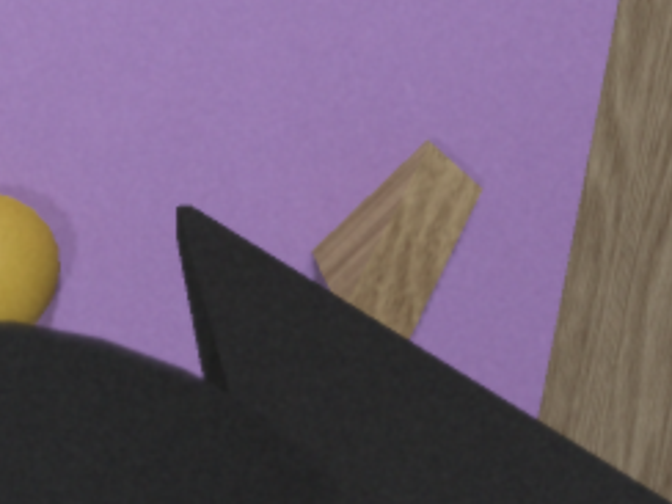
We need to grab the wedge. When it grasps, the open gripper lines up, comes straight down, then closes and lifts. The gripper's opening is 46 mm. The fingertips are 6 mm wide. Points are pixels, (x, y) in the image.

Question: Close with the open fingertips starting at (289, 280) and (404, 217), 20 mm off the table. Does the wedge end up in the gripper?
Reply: No.
